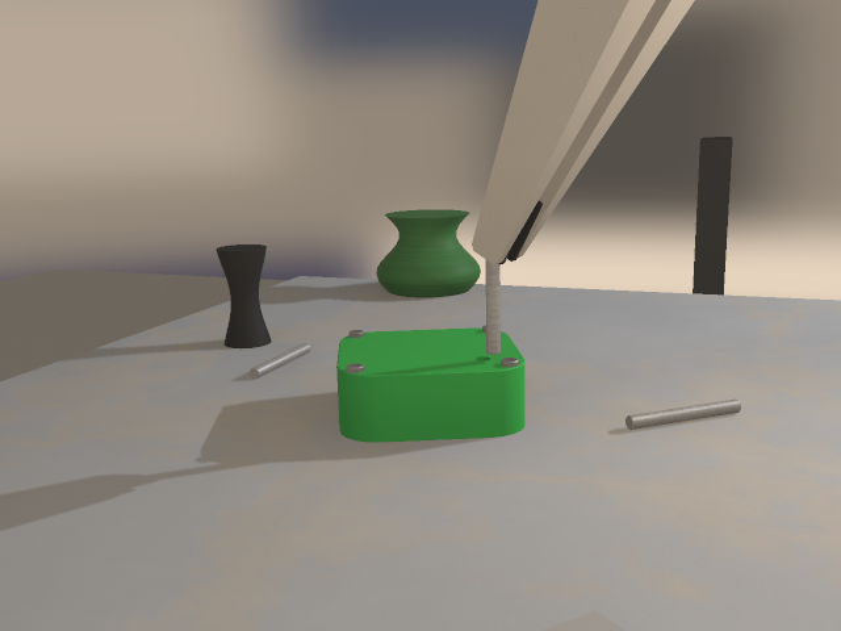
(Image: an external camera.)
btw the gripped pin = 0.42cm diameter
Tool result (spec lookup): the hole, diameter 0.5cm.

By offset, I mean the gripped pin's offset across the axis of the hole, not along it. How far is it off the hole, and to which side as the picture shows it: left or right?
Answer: 3.3 mm to the right
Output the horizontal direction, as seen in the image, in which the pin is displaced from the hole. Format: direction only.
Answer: right
